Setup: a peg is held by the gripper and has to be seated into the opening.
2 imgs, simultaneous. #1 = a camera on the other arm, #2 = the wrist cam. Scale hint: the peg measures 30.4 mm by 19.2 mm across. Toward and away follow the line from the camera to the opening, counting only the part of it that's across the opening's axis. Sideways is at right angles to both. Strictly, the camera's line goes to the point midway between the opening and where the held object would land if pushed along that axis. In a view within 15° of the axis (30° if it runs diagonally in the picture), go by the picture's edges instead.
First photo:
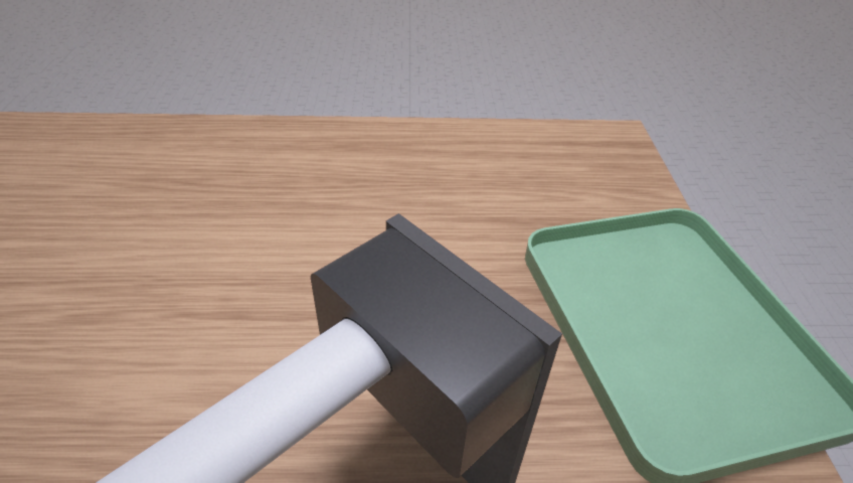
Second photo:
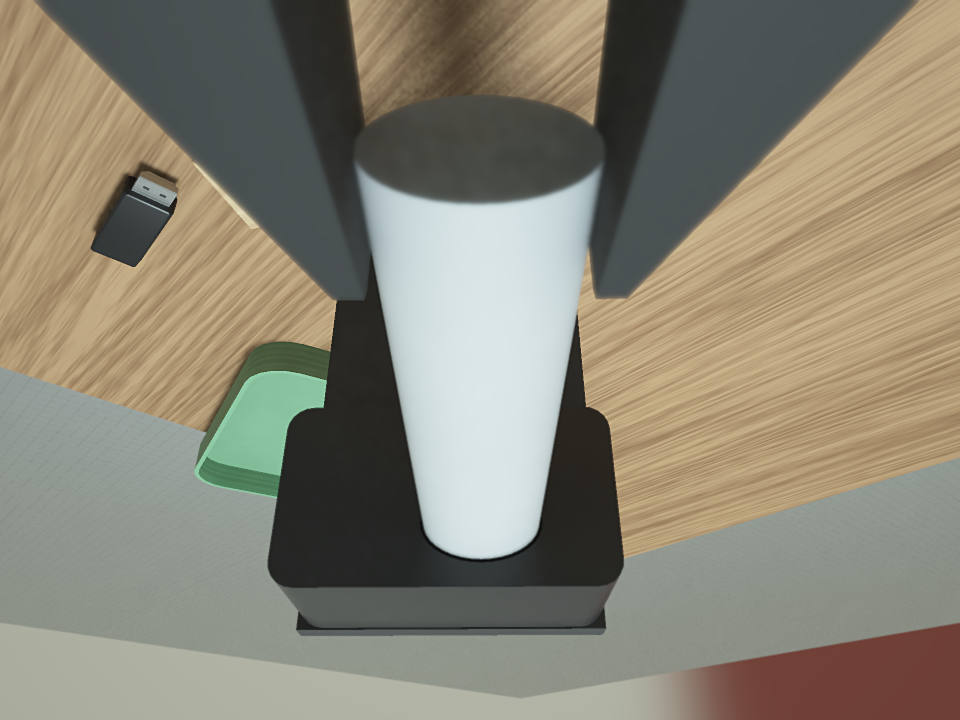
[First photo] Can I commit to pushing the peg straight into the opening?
Yes. It's lined up and straight, so guide it straight in.
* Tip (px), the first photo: (365, 345)
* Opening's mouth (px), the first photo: (366, 345)
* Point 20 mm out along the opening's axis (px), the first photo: (325, 374)
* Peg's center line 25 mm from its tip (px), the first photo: (314, 382)
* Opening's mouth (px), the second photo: (481, 522)
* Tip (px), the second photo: (481, 522)
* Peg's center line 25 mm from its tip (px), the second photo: (481, 485)
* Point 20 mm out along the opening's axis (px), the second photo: (481, 493)
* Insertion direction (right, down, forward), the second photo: [0.00, 0.54, 0.84]
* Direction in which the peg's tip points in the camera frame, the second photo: [0.00, 0.54, 0.84]
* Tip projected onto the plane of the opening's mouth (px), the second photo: (481, 523)
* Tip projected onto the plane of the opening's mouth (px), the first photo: (366, 345)
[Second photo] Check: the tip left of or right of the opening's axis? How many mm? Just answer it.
0.0 mm
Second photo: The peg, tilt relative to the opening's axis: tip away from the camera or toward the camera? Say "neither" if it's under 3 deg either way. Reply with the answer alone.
neither
